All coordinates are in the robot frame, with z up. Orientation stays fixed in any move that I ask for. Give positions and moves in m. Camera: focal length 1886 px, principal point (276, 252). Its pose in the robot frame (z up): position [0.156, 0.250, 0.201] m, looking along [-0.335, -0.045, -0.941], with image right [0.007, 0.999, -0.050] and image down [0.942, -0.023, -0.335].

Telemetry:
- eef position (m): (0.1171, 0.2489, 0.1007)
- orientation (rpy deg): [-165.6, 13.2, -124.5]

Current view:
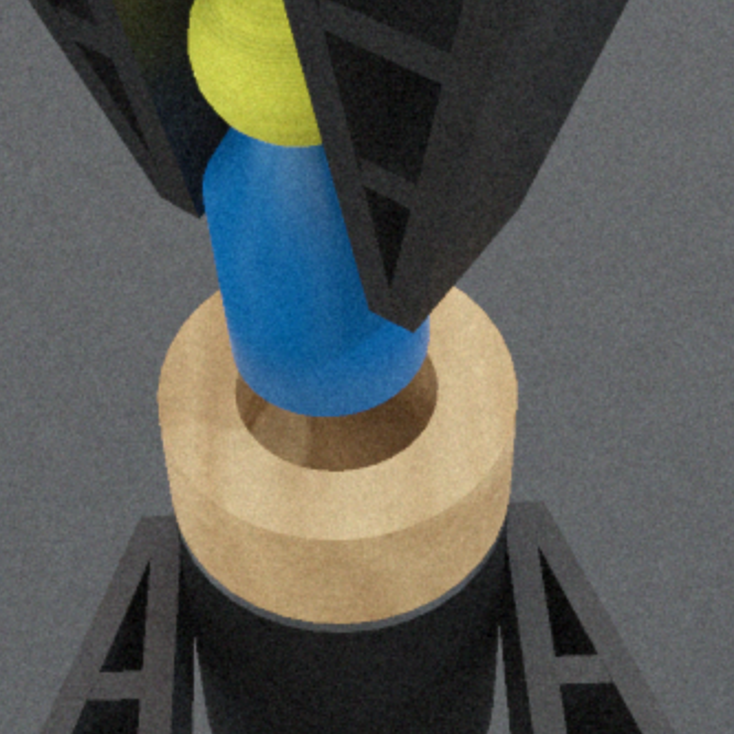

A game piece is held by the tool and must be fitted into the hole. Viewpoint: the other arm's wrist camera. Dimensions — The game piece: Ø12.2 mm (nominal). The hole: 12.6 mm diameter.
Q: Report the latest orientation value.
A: [-165.6, 13.2, -124.5]
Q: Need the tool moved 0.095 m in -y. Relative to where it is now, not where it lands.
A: (0.0000, -0.0950, 0.0000)
